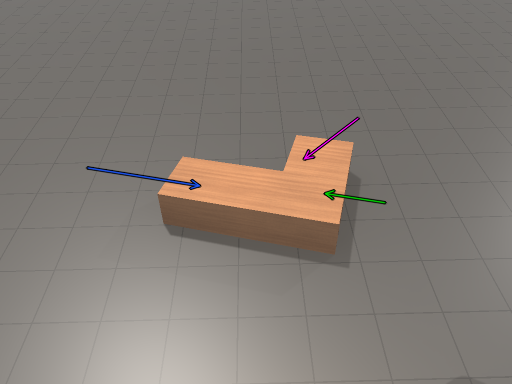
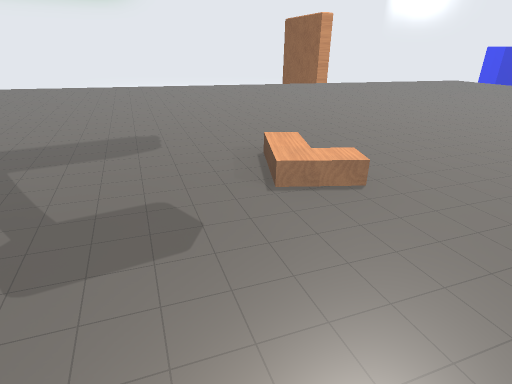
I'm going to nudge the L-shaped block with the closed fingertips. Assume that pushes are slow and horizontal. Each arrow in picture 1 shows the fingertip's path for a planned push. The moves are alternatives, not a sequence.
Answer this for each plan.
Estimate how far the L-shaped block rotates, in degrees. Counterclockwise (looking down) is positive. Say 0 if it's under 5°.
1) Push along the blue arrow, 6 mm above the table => 0
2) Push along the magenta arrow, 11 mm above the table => 0
